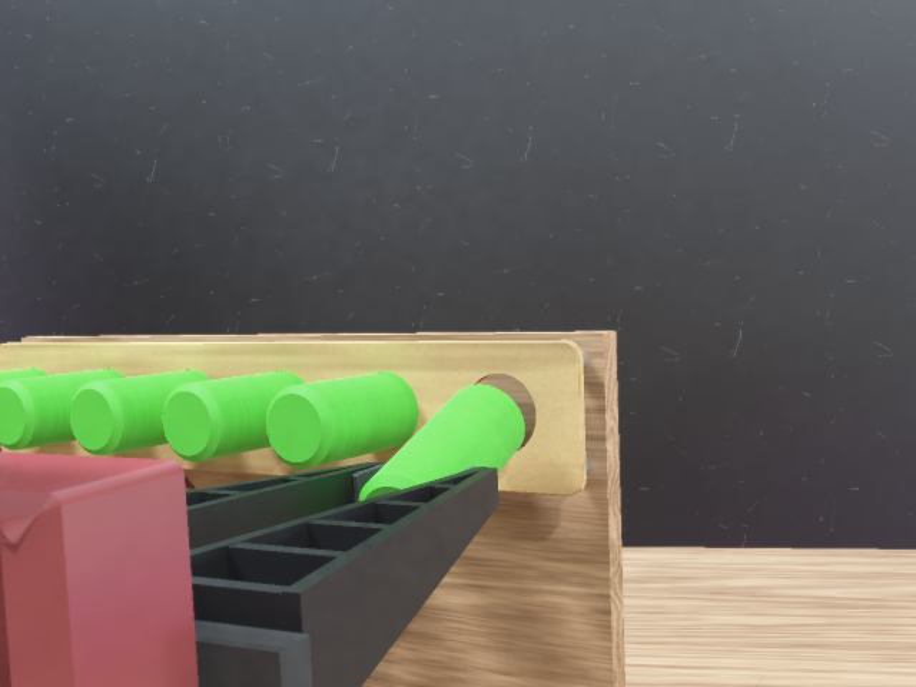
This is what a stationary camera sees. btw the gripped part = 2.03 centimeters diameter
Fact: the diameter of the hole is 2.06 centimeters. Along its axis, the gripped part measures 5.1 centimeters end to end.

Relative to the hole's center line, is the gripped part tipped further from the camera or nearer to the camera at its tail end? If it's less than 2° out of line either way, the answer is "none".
none

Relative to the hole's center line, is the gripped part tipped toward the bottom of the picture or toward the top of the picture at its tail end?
Down

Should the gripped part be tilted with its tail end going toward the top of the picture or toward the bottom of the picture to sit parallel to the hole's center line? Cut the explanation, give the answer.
Up

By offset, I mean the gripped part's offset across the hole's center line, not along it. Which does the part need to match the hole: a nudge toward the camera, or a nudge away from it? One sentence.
It needs a nudge away from the camera.
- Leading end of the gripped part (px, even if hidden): (489, 419)
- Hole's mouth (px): (499, 414)
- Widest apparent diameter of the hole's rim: 82 px
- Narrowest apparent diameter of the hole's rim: 71 px
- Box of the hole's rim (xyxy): [464, 373, 536, 454]
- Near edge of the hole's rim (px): (535, 405)
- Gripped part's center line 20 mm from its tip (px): (455, 455)
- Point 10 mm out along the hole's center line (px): (479, 418)
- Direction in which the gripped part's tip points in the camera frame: [0.41, -0.37, 0.83]
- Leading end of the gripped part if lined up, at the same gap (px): (486, 417)
